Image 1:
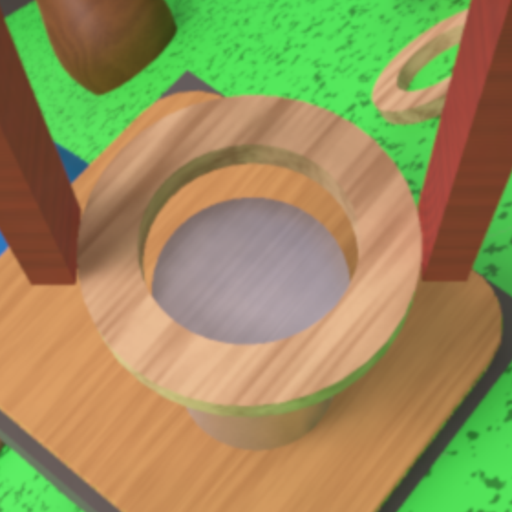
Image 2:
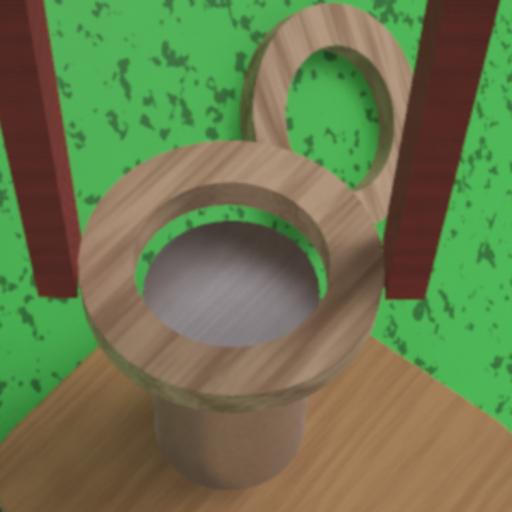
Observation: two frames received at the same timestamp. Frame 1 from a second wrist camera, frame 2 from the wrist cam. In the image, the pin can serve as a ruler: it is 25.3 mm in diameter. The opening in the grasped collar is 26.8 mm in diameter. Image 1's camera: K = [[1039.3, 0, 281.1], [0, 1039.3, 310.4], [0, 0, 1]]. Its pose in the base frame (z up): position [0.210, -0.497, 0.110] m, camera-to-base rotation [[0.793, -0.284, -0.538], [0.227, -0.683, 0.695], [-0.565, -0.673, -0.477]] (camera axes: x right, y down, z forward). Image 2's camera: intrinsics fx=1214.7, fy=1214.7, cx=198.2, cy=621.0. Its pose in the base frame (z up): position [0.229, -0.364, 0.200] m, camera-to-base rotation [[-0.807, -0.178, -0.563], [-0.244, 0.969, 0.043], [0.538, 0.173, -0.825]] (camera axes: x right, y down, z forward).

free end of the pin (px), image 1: [250, 285]
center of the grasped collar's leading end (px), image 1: [250, 257]
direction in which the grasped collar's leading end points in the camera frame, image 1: [0.03, 0.38, 0.92]
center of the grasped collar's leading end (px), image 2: [230, 283]
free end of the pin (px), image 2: [231, 291]
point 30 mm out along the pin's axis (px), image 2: [233, 134]
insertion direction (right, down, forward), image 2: [0.02, 0.37, 0.93]
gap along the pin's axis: 4.3 mm
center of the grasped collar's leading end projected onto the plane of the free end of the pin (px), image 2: [230, 302]
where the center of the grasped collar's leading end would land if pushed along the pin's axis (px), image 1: [251, 271]
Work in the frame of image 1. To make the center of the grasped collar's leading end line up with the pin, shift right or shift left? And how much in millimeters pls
0.3 mm left
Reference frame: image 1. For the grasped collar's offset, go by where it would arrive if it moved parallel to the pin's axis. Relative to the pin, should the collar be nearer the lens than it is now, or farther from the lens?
Nearer
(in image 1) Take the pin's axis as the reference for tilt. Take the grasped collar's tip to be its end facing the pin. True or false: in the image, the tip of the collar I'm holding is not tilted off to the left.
True
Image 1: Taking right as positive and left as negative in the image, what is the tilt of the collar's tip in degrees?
2°
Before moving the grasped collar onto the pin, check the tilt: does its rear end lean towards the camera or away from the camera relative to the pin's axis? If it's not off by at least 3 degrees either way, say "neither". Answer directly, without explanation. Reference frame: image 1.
neither
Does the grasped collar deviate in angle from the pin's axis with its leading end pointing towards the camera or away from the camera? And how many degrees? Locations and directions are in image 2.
1 degree away
